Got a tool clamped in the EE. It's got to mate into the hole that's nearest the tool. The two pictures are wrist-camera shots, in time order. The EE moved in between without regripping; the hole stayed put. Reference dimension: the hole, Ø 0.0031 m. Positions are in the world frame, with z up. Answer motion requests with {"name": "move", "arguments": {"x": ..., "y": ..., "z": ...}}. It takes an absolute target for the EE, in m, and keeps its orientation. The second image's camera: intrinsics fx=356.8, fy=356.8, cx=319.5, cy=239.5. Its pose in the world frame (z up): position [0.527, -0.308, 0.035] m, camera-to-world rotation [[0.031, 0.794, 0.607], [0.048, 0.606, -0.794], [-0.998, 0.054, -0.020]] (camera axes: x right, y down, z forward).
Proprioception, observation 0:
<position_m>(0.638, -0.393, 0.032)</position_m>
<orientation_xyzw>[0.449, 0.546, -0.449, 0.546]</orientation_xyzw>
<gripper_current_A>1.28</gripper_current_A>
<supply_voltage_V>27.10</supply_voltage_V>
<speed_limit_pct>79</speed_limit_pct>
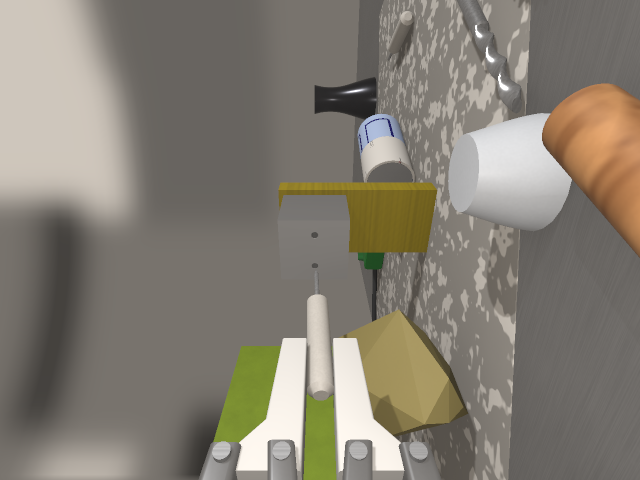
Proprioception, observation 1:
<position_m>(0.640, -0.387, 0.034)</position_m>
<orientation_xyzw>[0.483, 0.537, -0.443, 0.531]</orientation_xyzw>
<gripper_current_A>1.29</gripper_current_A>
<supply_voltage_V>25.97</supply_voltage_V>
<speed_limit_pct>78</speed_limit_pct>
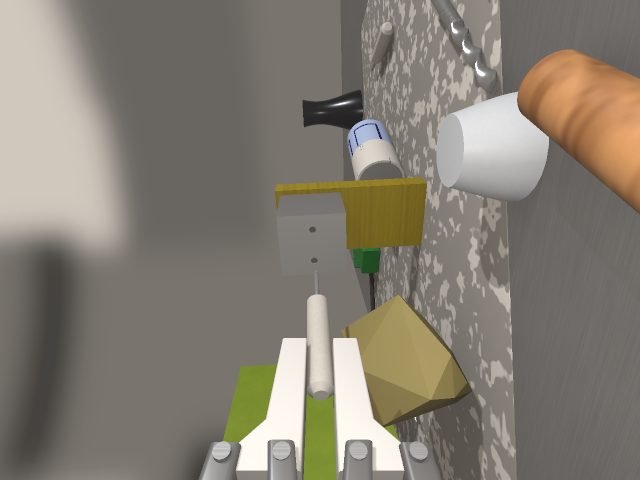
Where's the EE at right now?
(0.640, -0.387, 0.034)
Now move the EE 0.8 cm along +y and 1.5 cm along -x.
{"name": "move", "arguments": {"x": 0.625, "y": -0.379, "z": 0.034}}
